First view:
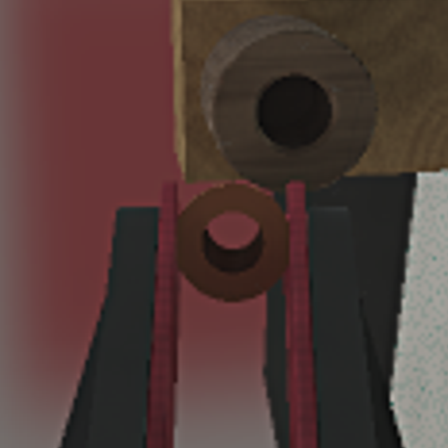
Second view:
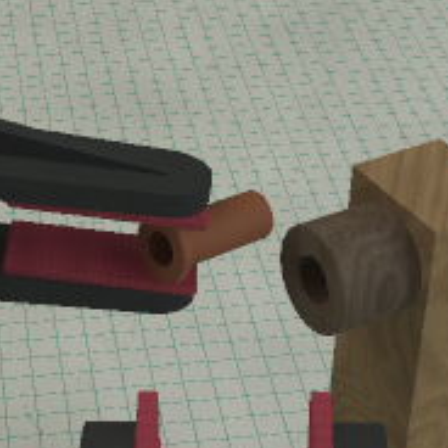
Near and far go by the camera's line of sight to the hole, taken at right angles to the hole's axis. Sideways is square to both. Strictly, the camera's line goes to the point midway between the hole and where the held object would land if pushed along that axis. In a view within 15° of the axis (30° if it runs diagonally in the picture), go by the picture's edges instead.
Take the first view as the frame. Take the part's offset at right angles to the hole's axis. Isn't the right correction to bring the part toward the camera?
Yes
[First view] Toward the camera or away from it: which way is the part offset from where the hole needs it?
Away
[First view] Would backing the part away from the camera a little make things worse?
Yes
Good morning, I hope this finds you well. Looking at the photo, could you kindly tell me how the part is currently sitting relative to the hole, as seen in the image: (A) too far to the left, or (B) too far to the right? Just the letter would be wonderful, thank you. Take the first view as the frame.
A
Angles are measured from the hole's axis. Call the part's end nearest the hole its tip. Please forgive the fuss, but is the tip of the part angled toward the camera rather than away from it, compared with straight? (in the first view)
No
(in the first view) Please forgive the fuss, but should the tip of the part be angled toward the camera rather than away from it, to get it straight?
Yes
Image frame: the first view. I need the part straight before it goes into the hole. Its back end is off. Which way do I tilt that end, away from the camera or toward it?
Away from the camera.
